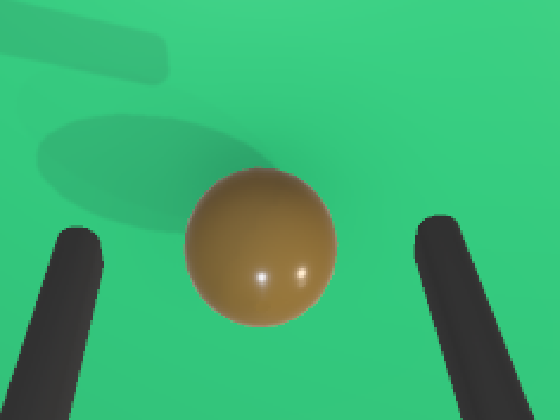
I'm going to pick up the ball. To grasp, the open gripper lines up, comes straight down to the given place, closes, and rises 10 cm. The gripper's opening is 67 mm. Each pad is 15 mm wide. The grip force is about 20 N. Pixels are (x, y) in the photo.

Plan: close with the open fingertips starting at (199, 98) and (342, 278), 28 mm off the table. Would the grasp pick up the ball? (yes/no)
no
